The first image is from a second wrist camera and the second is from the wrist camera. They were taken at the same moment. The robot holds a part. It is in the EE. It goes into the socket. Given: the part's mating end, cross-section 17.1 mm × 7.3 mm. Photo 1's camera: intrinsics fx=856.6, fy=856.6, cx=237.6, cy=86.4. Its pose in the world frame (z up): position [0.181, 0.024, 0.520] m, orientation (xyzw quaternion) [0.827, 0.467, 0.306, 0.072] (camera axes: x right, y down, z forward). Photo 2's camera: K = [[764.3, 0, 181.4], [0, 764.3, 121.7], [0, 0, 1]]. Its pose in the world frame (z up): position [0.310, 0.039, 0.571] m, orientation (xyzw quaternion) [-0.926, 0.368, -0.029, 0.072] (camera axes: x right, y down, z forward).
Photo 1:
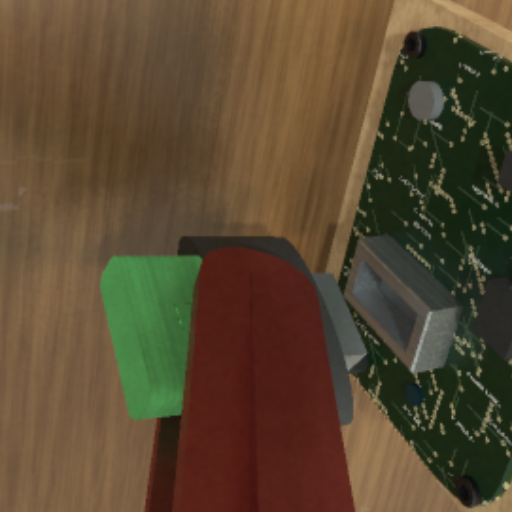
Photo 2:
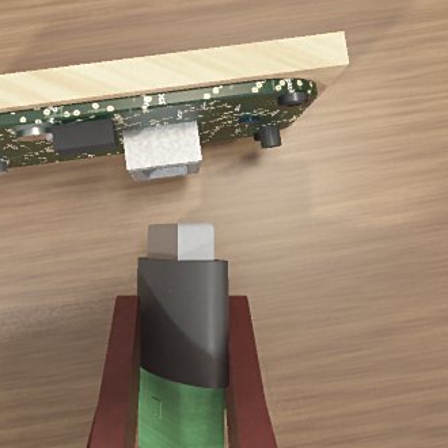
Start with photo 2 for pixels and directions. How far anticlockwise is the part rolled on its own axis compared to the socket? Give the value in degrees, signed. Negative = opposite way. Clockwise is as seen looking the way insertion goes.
-22

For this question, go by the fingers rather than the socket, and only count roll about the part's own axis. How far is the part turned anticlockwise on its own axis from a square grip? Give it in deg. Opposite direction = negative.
-22

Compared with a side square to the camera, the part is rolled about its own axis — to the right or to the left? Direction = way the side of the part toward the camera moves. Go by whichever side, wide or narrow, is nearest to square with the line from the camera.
right

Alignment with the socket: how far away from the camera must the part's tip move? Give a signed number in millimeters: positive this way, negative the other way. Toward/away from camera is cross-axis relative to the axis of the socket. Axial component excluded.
+1.6

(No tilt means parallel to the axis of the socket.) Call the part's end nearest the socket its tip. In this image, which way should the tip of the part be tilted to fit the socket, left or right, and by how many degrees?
Left, 7 degrees

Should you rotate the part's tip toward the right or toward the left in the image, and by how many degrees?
Toward the left, 7°

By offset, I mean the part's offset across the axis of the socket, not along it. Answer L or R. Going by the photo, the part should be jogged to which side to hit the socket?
L

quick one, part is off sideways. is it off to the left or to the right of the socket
to the right

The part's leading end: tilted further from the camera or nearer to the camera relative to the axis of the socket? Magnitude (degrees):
0°

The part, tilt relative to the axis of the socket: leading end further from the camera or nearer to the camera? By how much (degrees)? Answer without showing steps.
0°
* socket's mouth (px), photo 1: (383, 303)
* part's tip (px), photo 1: (340, 322)
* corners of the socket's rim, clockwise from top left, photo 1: (361, 257), (417, 314), (406, 352), (352, 293)
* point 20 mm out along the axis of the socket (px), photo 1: (295, 318)
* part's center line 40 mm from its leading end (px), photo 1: (147, 333)
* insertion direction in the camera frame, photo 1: [0.88, -0.02, 0.47]
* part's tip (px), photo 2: (179, 223)
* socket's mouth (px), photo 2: (166, 172)
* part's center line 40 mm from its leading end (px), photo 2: (179, 434)
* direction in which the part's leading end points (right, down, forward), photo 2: [0.00, -0.99, 0.15]
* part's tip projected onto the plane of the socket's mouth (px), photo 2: (172, 171)
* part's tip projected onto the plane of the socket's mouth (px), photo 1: (386, 314)
